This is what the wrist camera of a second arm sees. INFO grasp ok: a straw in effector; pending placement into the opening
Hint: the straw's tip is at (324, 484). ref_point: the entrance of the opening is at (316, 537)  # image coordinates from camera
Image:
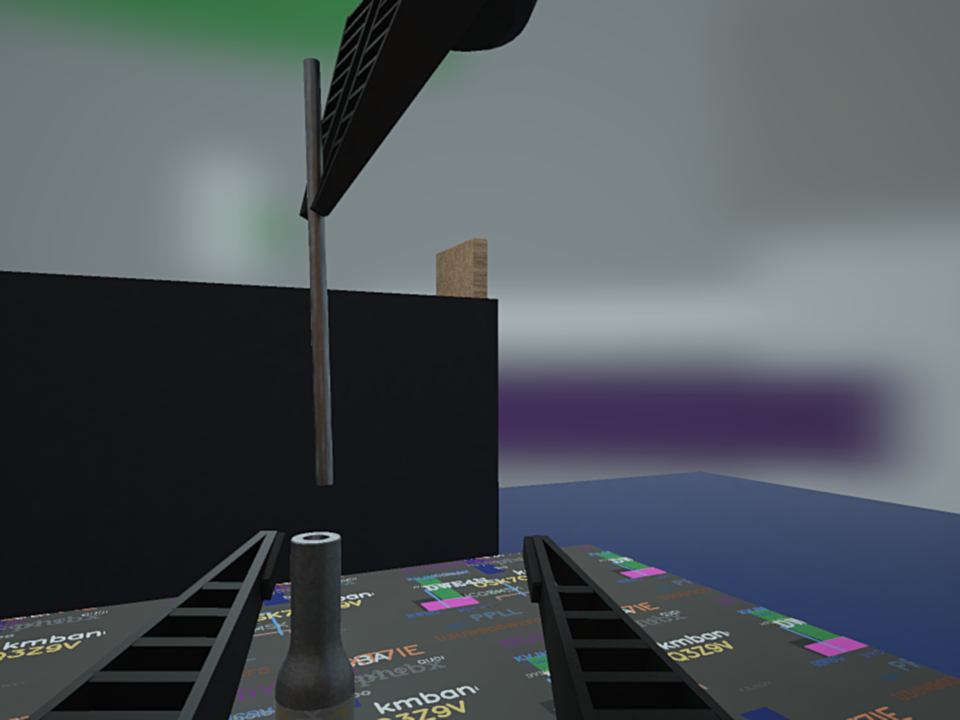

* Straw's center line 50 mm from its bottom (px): (319, 324)
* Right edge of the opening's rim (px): (329, 536)
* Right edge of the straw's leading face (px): (333, 483)
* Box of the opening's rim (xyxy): [302, 534, 329, 540]
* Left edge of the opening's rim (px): (302, 538)
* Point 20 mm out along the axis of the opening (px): (316, 473)
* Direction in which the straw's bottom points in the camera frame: [0.04, 1.00, -0.04]
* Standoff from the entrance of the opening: 17.2 mm
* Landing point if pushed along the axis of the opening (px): (324, 539)
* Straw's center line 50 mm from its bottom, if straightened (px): (325, 324)
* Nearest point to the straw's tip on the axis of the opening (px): (316, 482)
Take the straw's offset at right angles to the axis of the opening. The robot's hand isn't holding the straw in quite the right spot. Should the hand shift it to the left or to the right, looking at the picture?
It should shift it to the left.
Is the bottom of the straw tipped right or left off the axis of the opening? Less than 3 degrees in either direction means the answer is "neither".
neither
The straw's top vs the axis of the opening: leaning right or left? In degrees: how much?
Left, 2 degrees
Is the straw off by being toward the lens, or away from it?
Toward the lens, 3.7 mm.
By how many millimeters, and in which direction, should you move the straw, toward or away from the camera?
3.7 mm away from the camera
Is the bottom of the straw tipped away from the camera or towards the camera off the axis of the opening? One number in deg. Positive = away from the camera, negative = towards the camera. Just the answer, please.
-1
